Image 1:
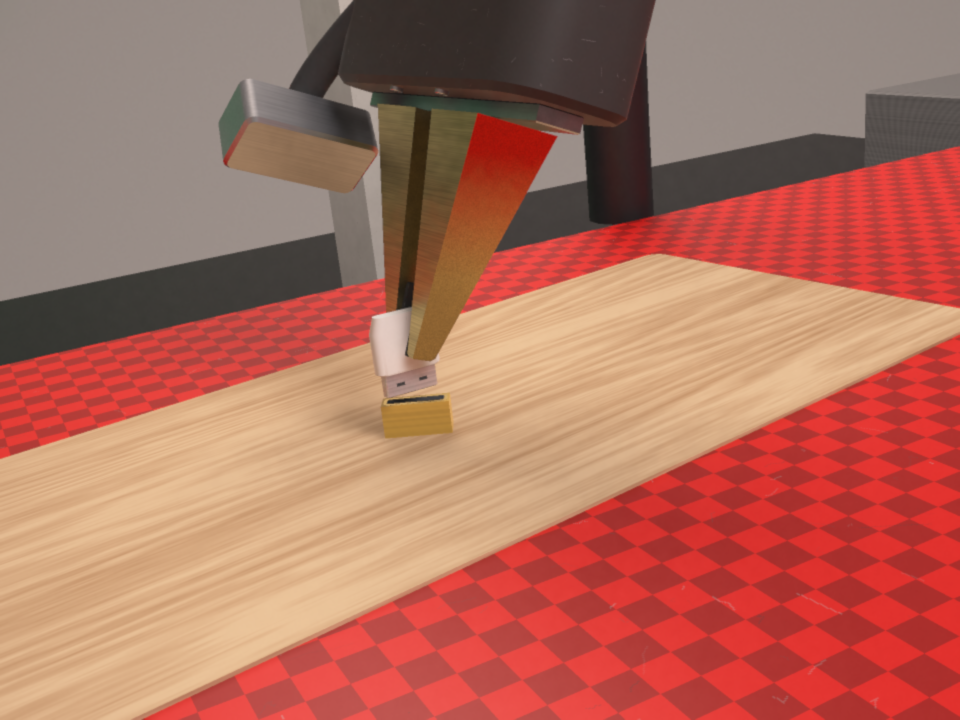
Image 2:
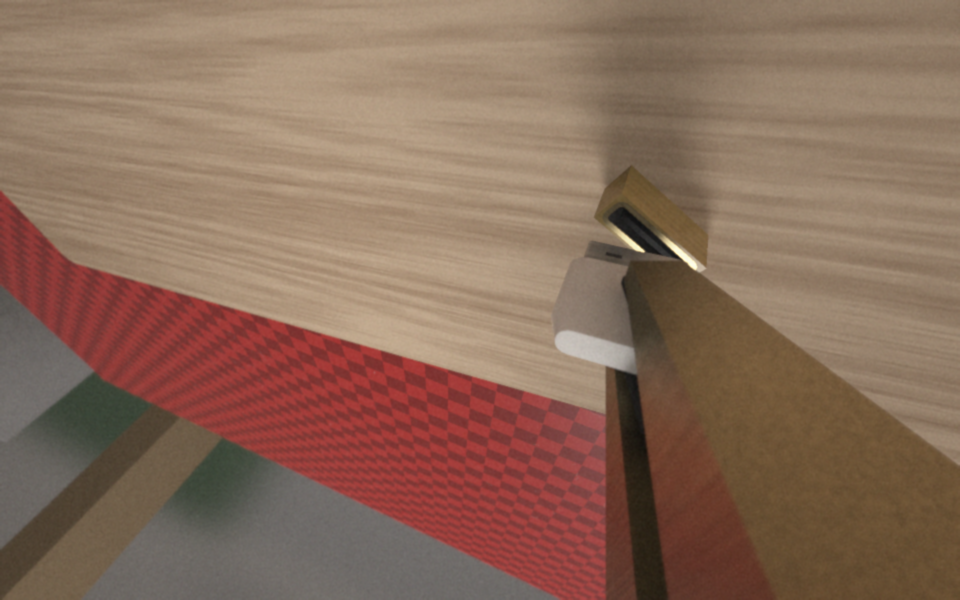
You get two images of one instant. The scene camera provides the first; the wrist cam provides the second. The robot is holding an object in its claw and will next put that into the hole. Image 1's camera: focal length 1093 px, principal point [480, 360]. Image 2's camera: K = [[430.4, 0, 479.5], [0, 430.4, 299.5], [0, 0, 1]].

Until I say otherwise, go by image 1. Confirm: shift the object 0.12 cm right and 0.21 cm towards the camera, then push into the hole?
No. That move goes the wrong way. Tilt the object's rear end 4° towards the camera, pivoting on its leading end. Twist it 33° clockwise, as seen from its rear end. Move the object 0.12 cm right and 0.21 cm away from the camera. Then slide it straight in.
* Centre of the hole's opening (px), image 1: [415, 399]
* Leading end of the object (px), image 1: [411, 390]
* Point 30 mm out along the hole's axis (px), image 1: [405, 324]
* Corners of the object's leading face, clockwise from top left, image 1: [383, 396], [433, 382], [438, 384], [388, 398]
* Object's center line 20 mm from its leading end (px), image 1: [403, 339]
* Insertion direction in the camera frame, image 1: [0.10, 0.94, 0.33]
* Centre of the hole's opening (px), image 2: [649, 242]
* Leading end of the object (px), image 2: [635, 257]
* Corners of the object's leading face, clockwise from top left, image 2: [589, 239], [690, 261], [683, 277], [585, 254]
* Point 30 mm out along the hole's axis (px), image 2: [628, 339]
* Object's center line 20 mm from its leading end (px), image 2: [624, 316]
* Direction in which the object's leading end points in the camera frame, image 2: [0.35, -0.62, 0.70]
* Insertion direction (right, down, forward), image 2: [0.38, -0.67, 0.64]
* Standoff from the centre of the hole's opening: 0.47 cm
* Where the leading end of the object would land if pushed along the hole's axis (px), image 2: [638, 245]
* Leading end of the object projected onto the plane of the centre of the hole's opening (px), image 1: [412, 402]

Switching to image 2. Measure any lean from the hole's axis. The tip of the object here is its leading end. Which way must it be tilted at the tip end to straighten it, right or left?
right

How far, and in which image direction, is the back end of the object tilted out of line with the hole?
2° to the right
